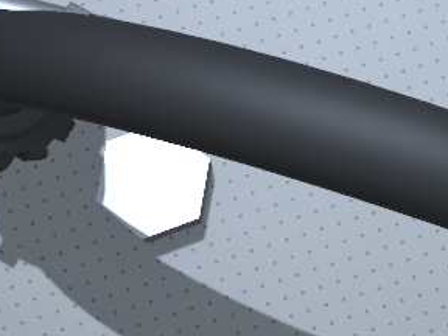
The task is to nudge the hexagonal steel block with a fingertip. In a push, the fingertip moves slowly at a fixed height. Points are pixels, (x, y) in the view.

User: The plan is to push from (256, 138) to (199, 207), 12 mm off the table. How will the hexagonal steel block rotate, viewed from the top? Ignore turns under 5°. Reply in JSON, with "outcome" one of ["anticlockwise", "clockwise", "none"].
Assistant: {"outcome": "clockwise"}
